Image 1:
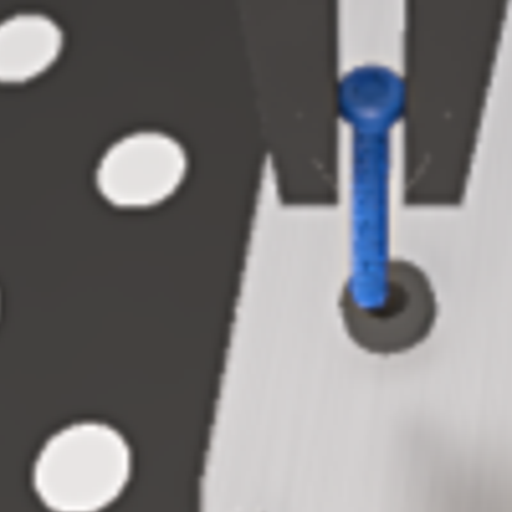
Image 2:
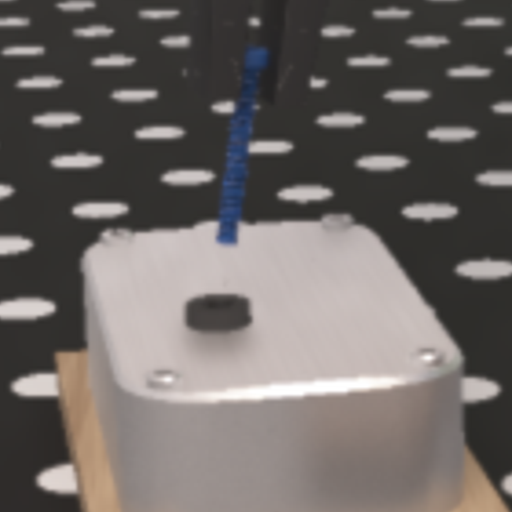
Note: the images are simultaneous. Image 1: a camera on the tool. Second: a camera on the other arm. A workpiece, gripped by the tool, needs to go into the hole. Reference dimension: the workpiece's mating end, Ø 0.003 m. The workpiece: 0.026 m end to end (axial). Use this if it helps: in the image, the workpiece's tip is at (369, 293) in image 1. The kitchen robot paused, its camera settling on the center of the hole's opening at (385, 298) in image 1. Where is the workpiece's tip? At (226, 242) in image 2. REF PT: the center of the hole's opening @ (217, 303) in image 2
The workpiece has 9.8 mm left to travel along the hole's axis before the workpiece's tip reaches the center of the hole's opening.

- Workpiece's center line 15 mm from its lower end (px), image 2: (241, 130)
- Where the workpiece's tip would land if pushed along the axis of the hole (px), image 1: (387, 350)
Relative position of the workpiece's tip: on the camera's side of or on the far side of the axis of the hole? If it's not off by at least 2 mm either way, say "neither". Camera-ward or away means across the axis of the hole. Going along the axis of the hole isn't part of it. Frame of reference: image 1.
Camera's side
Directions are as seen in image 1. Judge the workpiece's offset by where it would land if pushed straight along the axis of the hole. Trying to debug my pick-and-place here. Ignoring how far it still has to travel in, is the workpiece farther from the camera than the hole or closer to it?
Closer
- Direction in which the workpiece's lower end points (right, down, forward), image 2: [-0.14, 0.97, 0.18]
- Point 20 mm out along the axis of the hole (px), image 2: (212, 157)
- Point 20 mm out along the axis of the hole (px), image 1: (347, 167)
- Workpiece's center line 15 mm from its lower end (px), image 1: (370, 183)
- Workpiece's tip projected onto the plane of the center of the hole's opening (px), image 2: (229, 314)
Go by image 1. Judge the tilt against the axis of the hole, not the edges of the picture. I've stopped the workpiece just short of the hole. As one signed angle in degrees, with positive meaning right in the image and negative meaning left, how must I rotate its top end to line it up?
-10°
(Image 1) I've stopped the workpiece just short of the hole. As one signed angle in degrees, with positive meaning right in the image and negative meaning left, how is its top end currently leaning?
10°
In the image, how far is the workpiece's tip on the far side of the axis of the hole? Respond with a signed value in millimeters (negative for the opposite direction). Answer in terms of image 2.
-5
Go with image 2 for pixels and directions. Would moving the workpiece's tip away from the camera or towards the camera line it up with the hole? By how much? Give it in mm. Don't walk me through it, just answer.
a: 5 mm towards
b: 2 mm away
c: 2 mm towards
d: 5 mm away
d
